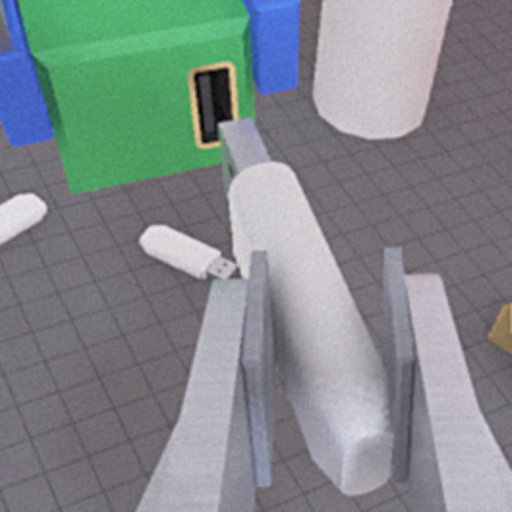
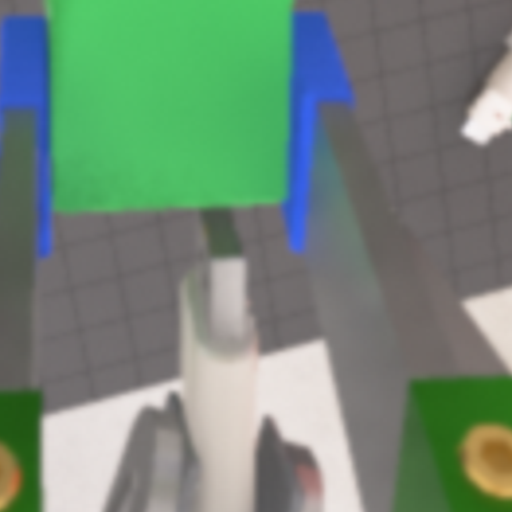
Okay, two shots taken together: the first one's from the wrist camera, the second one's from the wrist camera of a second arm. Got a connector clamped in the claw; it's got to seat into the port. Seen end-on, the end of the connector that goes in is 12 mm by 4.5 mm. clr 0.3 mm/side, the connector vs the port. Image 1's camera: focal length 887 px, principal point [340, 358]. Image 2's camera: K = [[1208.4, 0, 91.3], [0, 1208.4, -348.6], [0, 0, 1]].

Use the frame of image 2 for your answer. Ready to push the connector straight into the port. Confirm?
Yes. It's lined up and straight, so slide it straight in.
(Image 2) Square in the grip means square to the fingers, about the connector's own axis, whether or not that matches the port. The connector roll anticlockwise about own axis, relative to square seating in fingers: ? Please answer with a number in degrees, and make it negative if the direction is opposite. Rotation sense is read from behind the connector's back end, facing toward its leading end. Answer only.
-2
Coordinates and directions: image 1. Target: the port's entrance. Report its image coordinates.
[214, 106]
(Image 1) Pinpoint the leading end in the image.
[237, 154]
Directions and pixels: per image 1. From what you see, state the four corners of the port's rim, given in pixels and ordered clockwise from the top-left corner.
[192, 72], [229, 65], [235, 138], [201, 145]
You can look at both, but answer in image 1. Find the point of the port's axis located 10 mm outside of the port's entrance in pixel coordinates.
[233, 151]
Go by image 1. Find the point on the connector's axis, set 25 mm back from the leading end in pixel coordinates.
[293, 288]
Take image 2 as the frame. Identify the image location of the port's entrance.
[219, 153]
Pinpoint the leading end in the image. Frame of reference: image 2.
[220, 228]
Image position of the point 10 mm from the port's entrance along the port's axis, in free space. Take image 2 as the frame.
[218, 221]
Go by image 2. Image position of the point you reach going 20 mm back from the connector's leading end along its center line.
[217, 359]
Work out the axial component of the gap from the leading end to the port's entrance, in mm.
11
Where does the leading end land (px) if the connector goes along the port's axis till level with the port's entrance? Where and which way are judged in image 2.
[221, 154]
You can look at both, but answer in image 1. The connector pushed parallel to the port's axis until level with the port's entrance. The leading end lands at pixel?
[216, 105]
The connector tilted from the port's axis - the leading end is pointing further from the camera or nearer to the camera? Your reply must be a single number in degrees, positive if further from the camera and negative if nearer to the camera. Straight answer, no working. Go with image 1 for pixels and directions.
0
